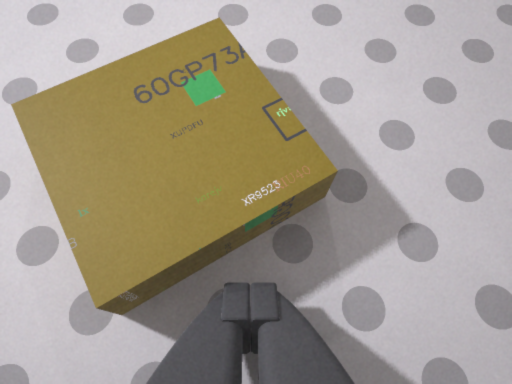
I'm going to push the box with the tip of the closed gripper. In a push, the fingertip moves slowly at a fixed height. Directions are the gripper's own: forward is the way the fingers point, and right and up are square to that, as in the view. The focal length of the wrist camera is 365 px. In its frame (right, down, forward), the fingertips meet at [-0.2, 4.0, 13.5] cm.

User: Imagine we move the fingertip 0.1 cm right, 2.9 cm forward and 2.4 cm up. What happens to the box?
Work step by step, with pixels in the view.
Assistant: The push goes from [250, 299] to [253, 205].
In the view, it goes mostly up.
The center of mass is at [175, 152]. Projected to the push's height, it's at [177, 159].
The push's line passes right of the center of mass.
Pushing up, right of the center of mass, turns it counterclockwise.
Answer: It slides, and turns counterclockwise by about 15° (seen from above).

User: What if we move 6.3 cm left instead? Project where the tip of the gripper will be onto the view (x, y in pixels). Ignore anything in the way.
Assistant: [80, 299]

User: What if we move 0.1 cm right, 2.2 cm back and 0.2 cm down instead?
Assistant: [253, 352]
